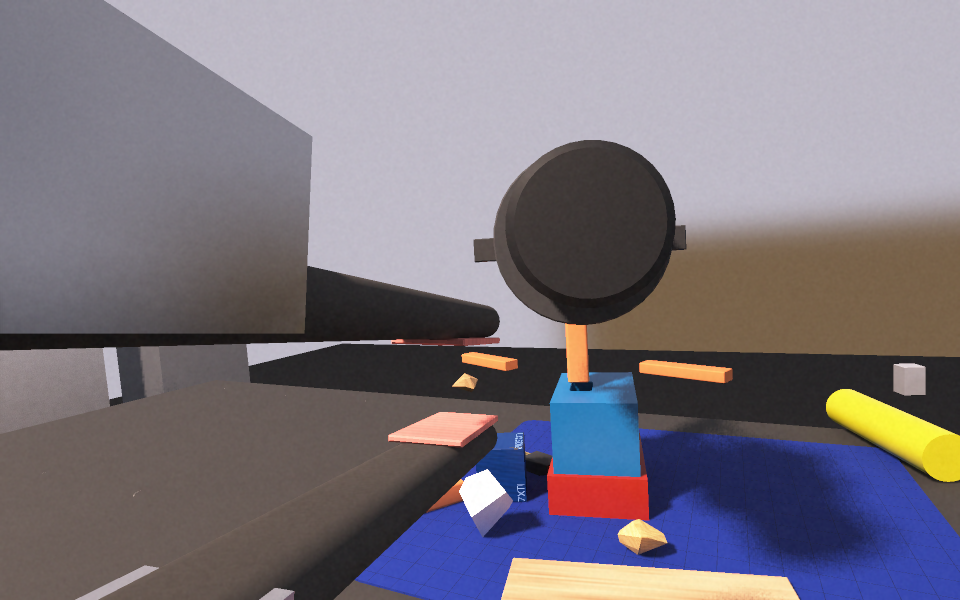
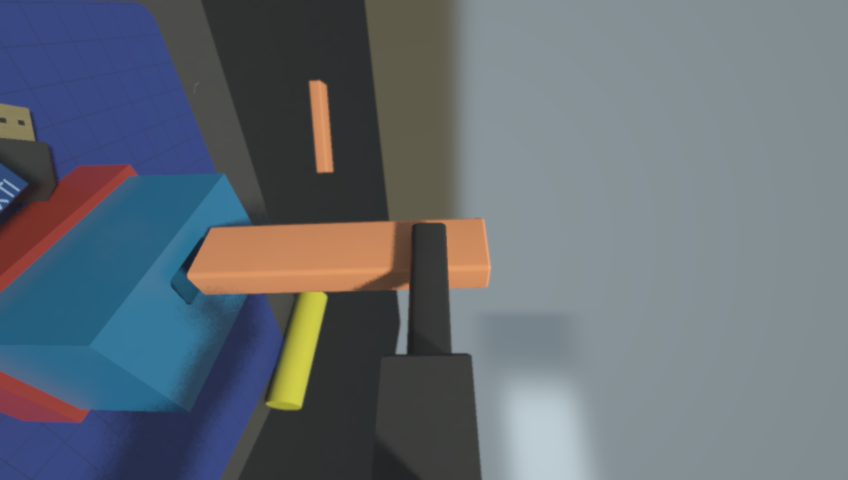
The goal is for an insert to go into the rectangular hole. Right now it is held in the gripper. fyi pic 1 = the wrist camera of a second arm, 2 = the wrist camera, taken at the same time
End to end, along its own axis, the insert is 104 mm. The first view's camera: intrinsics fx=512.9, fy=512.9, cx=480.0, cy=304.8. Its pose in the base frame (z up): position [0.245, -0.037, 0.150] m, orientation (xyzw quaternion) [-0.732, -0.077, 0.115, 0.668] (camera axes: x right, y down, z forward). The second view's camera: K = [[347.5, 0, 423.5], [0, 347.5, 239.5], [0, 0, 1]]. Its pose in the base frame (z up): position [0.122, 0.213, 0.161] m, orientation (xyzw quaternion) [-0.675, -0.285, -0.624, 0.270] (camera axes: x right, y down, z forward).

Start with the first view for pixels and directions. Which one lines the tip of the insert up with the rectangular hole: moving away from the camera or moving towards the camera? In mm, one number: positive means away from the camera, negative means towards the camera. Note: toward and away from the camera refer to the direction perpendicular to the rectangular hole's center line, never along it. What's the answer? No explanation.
-3
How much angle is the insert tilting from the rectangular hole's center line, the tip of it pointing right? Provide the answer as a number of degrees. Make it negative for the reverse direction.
0
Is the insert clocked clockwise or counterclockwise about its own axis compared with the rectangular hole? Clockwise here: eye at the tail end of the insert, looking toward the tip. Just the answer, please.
Counterclockwise
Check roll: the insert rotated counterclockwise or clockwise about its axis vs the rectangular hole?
Counterclockwise
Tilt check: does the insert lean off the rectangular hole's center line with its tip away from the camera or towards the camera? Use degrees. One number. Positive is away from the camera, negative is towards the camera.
-2
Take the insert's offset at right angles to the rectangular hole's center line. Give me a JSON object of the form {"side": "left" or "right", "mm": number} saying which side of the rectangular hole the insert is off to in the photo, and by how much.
{"side": "left", "mm": 2}
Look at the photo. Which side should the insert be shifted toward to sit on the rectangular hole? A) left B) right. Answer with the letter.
B
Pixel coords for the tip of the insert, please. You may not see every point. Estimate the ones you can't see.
(578, 379)
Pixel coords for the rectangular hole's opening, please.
(581, 386)
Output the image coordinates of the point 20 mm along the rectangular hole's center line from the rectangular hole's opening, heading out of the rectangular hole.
(580, 355)
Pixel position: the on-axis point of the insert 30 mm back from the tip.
(576, 333)
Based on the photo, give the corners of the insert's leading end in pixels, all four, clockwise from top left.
(568, 376), (586, 375), (588, 382), (569, 382)
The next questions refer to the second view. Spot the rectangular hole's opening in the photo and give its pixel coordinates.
(197, 269)
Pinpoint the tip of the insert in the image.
(208, 260)
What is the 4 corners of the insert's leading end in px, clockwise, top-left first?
(211, 227), (226, 247), (205, 294), (186, 276)
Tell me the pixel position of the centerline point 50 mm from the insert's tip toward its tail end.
(339, 256)
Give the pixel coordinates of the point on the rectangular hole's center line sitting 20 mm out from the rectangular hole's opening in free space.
(248, 269)
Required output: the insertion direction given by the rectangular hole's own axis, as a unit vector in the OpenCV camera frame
[-1.00, 0.01, 0.07]
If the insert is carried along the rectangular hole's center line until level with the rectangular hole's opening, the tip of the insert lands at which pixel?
(198, 260)
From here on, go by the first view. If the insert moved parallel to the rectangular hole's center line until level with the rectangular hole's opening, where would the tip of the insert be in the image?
(578, 385)
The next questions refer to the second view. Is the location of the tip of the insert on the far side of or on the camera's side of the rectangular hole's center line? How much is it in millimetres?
0 mm
